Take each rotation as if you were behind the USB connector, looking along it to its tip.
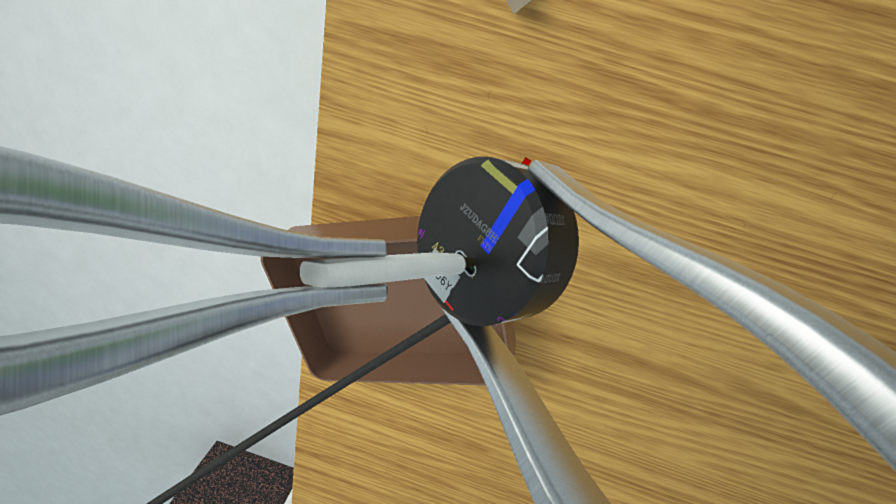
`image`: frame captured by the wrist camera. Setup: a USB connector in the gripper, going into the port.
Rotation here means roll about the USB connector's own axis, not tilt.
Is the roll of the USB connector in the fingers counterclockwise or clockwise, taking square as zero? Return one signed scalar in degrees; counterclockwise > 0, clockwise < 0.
-6
